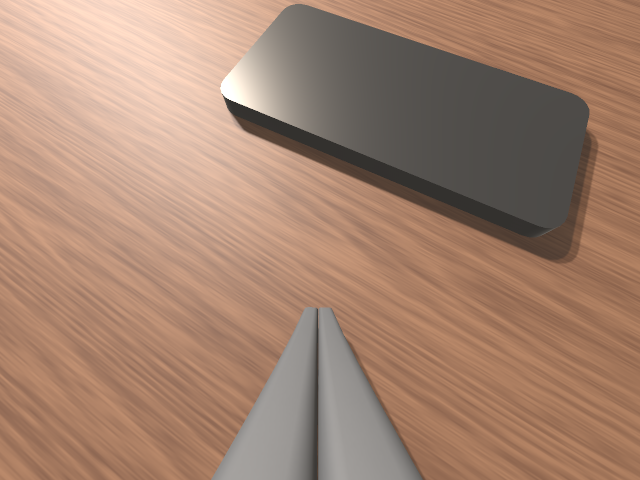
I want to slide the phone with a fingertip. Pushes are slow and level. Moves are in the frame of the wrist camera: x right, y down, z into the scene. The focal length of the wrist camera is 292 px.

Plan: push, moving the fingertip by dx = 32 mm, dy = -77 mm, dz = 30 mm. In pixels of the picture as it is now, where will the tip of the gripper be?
(390, 122)

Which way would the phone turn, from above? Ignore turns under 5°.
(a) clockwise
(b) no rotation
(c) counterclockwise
b

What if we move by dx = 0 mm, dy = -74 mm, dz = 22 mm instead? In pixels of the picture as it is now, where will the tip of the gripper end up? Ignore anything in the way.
(318, 122)

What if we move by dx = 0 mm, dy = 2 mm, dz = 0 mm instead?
(318, 319)

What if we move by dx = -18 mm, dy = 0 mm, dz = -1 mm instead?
(263, 315)
